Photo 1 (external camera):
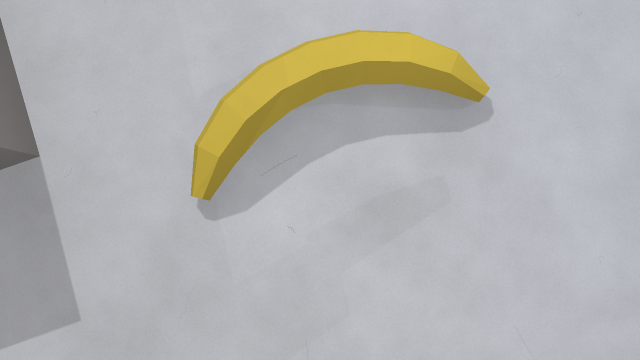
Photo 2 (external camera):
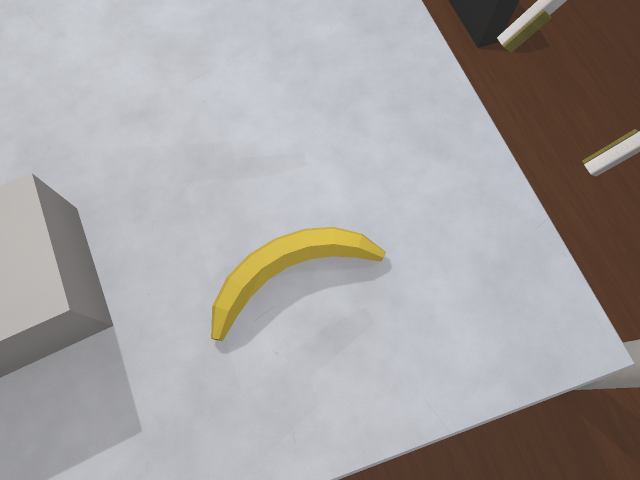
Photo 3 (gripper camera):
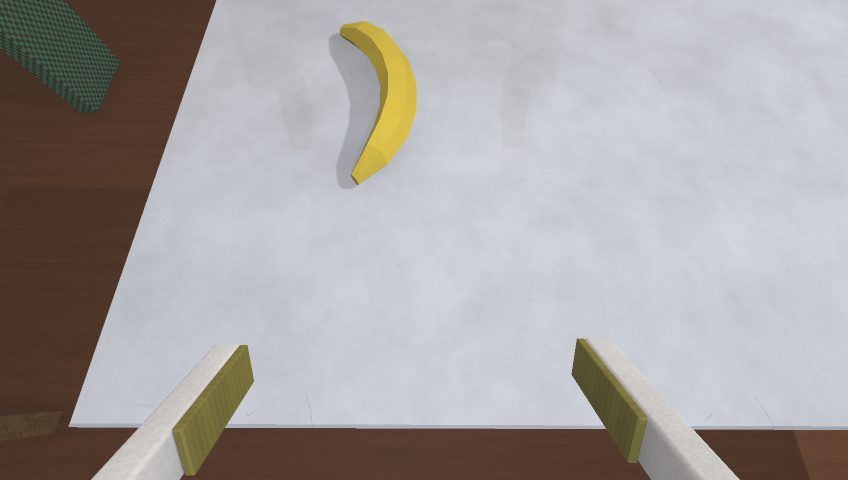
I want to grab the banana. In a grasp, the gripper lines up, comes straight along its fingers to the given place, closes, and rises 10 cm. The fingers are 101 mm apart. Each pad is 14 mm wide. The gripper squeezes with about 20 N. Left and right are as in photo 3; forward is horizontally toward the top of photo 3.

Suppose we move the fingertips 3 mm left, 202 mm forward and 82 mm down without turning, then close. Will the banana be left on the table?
No
